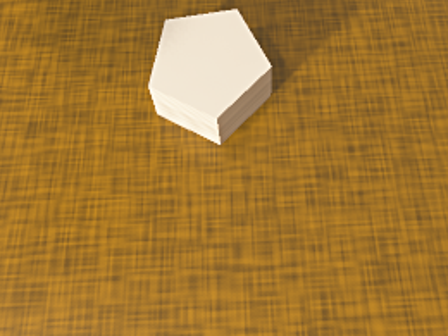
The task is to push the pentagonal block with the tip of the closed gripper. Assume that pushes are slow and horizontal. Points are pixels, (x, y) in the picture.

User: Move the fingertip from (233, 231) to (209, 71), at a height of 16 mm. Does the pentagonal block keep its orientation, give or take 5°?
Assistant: Yes.
